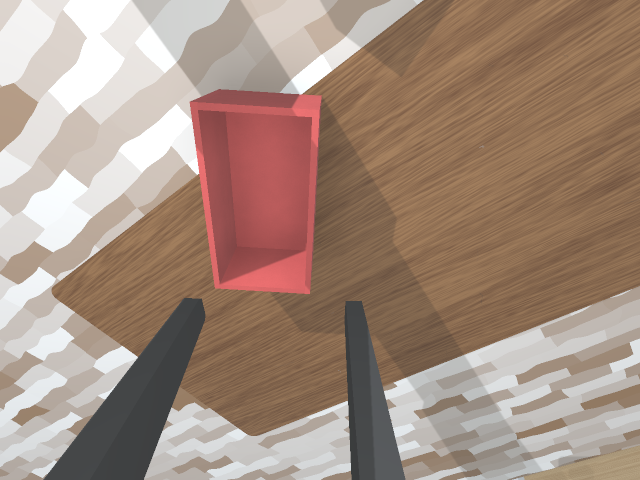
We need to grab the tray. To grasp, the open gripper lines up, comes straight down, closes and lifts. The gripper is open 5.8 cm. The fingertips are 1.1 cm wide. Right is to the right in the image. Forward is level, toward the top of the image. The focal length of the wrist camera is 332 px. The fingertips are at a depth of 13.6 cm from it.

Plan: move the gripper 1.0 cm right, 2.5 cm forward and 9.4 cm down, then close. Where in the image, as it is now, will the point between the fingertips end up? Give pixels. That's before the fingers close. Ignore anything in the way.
[308, 171]

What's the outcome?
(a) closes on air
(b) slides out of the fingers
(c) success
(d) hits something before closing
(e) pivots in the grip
c

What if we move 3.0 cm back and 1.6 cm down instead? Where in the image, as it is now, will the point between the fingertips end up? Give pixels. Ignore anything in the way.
[282, 330]

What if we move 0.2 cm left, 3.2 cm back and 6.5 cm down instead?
[289, 274]

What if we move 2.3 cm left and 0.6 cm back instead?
[221, 318]

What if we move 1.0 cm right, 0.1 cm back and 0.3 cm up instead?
[297, 315]

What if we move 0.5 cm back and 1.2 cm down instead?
[278, 297]

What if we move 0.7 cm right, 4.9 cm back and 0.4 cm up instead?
[295, 391]

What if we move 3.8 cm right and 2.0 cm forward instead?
[370, 270]

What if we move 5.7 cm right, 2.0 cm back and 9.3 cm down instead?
[379, 236]
